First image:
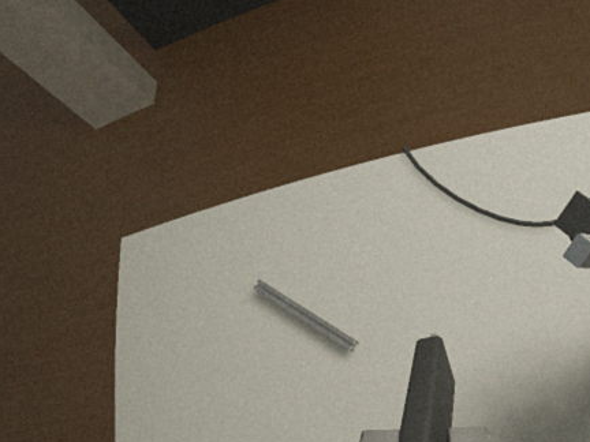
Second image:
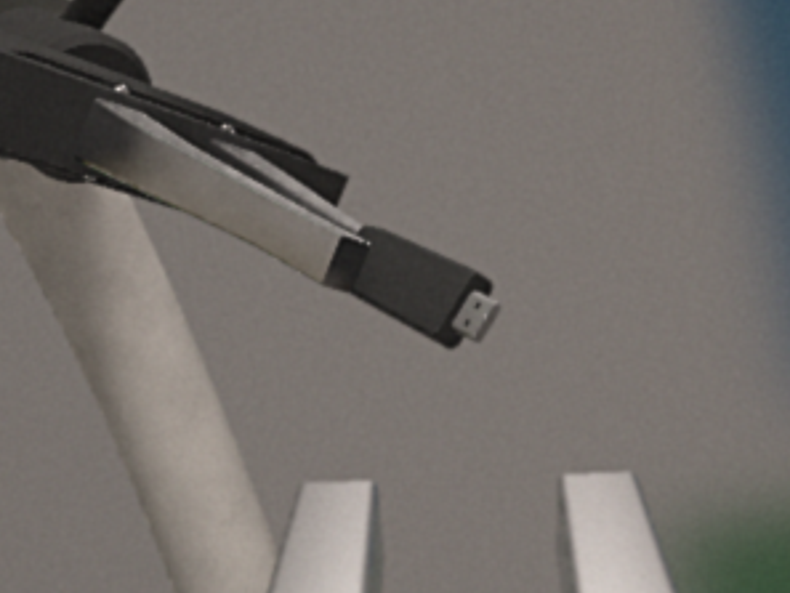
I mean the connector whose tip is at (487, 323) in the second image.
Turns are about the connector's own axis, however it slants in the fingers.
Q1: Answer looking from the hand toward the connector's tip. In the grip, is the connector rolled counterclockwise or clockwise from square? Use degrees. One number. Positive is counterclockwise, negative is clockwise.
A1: 13
